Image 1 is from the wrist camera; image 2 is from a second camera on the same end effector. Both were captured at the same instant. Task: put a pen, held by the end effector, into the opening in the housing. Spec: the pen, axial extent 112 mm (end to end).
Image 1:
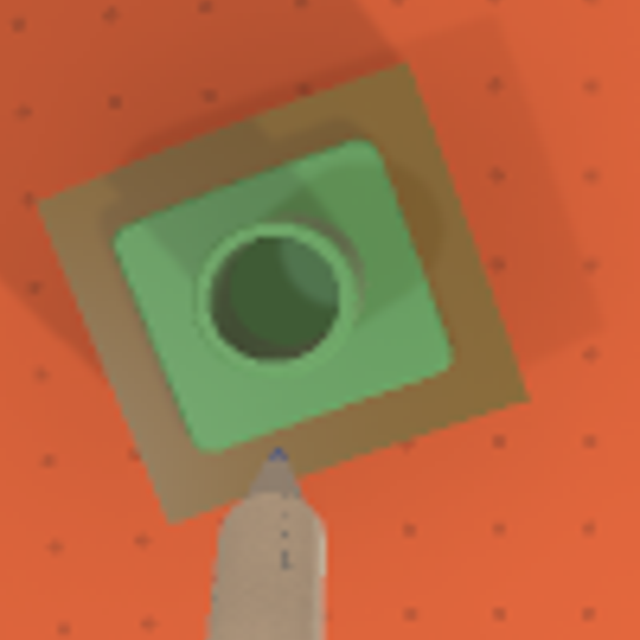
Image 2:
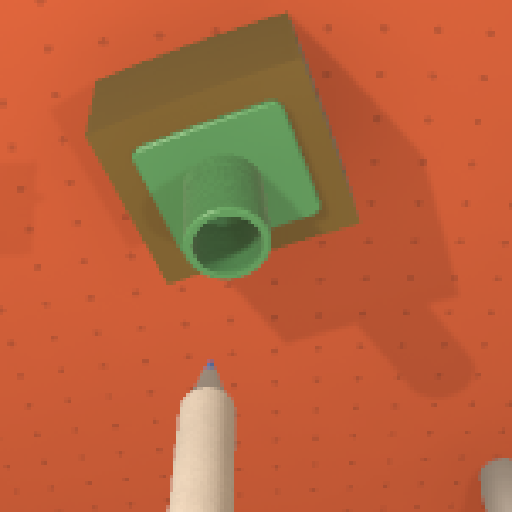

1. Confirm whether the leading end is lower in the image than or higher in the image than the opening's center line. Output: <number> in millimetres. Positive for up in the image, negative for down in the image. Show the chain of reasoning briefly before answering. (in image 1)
Leading end at [278, 451], opening at [274, 299]
Gap along the axis ≈ 56.3 mm
Pushed straight in, it lands at [318, 380]
Its miss has a component of 82.9 px down in the image
Scale that way ≈ 7.78 px/mm
Offset = 82.9 / 7.78 = 10.7 mm
Answer: -10.7
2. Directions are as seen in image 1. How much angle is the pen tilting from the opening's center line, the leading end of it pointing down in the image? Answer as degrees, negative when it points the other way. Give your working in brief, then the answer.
Leading end at [278, 451]
30 mm back along its center line: [268, 601]
If it were straight, that would be at [244, 511]
The difference has a component of 93.5 px down in the image
At about 12.12 px/mm, that's 93.5 / 12.12 = 7.7 mm
Its rear end leans asin(7.7 / 30) = 15° that way, so its leading end points up in the image
Answer: -15
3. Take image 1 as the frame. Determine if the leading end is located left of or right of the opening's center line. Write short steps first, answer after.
Leading end at [278, 451], opening at [274, 299]
Gap along the axis ≈ 56.3 mm
Pushed straight in, it lands at [318, 380]
Its miss has a component of 42.7 px right
Scale that way ≈ 8.12 px/mm
Offset = 42.7 / 8.12 = 5.3 mm
Answer: right
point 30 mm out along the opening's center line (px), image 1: [248, 319]
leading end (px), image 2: [210, 363]
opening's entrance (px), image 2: [227, 245]
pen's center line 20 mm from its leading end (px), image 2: [207, 414]
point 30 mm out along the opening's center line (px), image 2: [234, 321]
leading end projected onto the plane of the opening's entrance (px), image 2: [202, 208]
